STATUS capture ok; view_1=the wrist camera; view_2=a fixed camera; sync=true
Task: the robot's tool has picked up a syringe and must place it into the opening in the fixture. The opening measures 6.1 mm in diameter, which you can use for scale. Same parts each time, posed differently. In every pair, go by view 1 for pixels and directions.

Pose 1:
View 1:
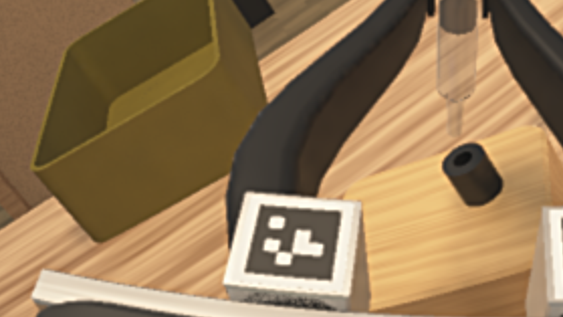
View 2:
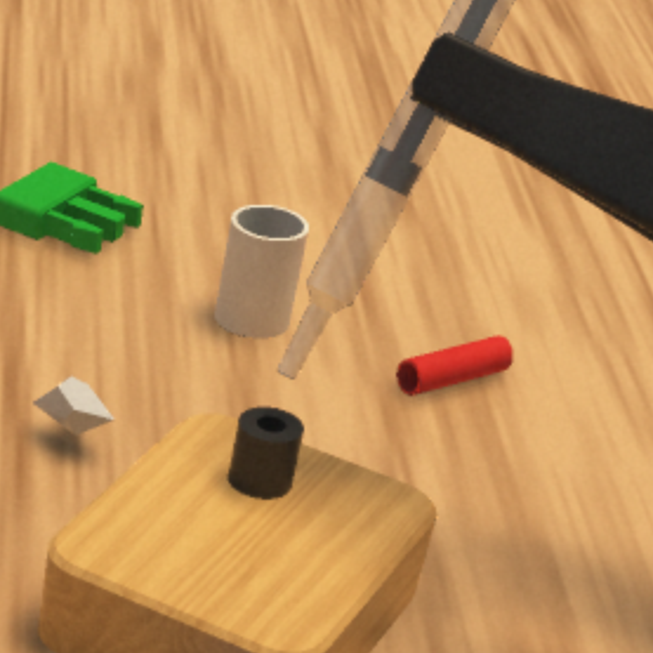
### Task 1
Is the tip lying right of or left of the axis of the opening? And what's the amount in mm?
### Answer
Right, 2.2 mm
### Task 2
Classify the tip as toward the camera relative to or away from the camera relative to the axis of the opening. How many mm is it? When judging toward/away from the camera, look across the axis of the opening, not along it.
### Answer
Toward, 0.9 mm
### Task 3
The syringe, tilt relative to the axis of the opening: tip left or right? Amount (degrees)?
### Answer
Left, 21°

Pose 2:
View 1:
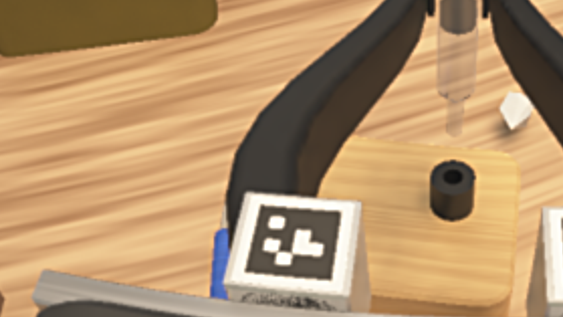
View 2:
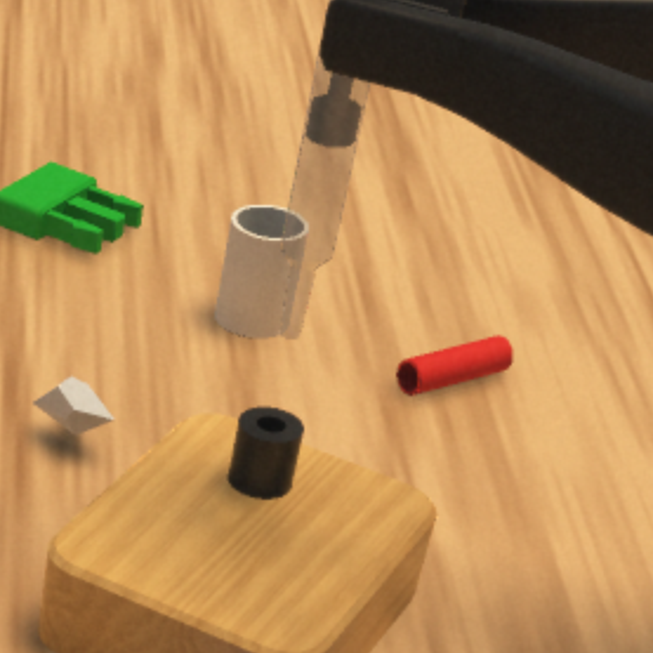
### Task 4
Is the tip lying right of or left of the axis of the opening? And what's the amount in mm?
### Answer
0.0 mm
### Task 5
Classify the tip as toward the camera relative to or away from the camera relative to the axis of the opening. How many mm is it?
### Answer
0.0 mm
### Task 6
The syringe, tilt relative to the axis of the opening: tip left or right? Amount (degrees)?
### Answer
0°

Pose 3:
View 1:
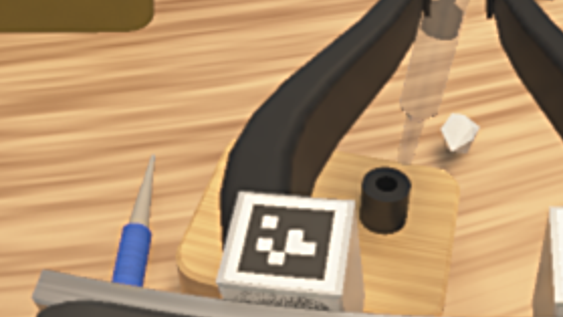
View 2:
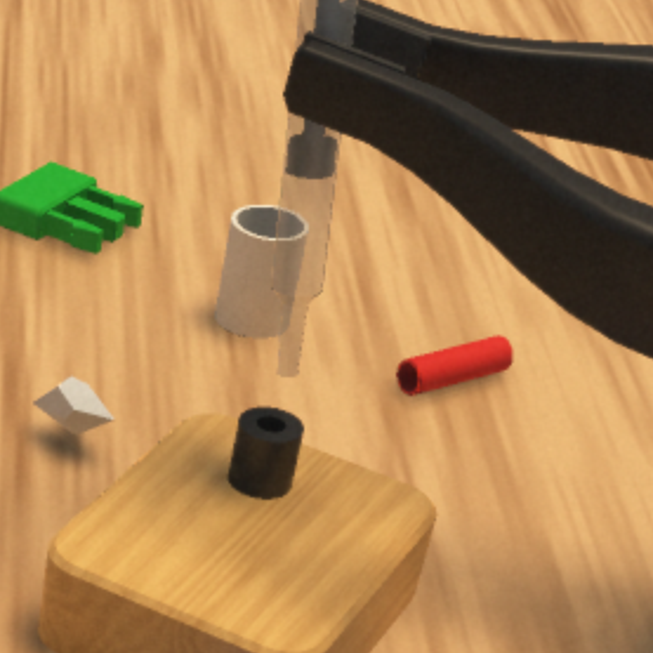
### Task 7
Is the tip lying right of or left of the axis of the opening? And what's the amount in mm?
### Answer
Right, 3.9 mm
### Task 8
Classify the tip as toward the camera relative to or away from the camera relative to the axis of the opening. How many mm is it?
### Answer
Toward, 0.1 mm
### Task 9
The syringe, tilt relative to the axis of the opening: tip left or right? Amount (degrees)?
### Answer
Left, 6°

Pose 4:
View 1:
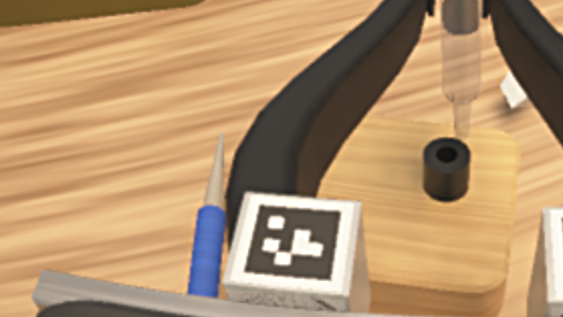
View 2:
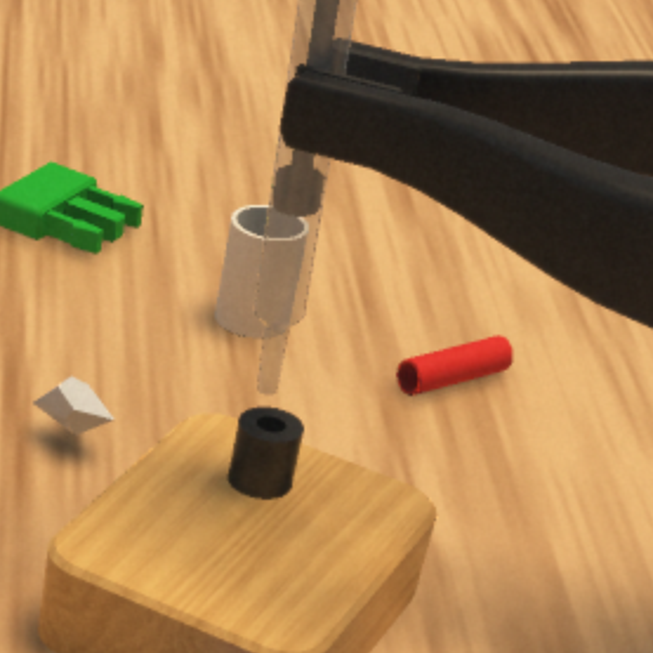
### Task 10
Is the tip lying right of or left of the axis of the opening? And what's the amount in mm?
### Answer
Right, 4.0 mm
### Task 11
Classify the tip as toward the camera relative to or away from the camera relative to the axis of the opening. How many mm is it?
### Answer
Away, 3.3 mm
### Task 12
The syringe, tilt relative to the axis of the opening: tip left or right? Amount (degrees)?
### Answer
Right, 2°

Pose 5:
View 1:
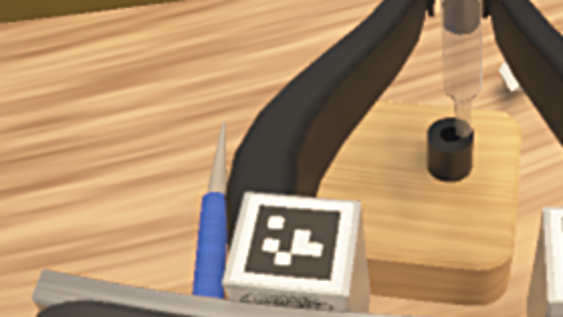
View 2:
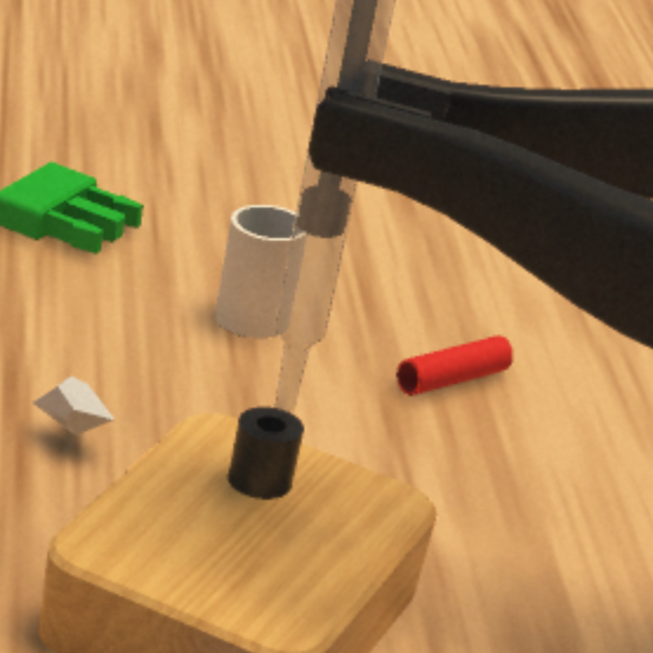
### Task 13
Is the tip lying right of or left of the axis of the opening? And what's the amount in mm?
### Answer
Right, 3.5 mm
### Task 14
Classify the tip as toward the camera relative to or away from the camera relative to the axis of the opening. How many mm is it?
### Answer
Toward, 1.1 mm
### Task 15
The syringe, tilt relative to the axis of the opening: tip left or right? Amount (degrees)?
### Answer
Right, 2°

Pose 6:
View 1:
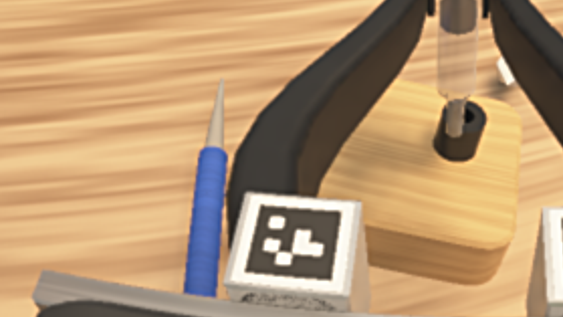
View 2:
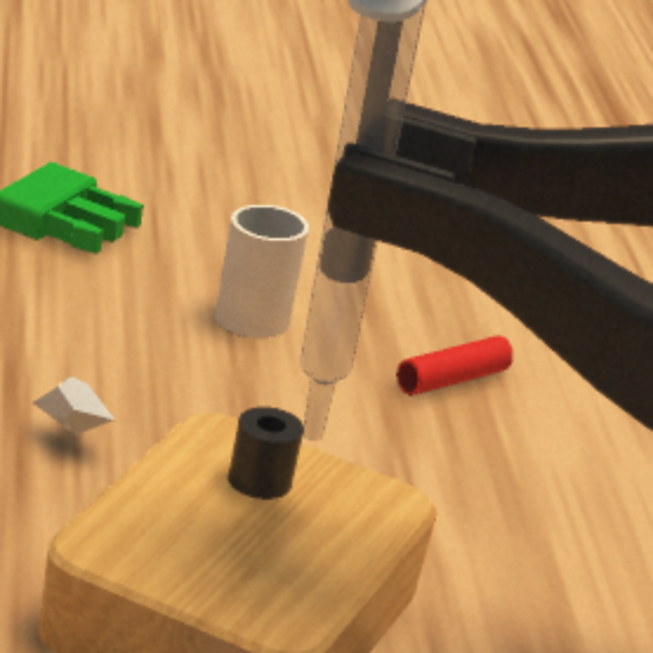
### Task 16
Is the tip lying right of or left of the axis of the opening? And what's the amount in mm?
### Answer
Left, 1.3 mm
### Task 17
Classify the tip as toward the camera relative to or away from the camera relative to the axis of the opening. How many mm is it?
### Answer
Toward, 10.2 mm
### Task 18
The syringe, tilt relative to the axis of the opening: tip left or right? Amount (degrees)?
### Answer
Right, 10°
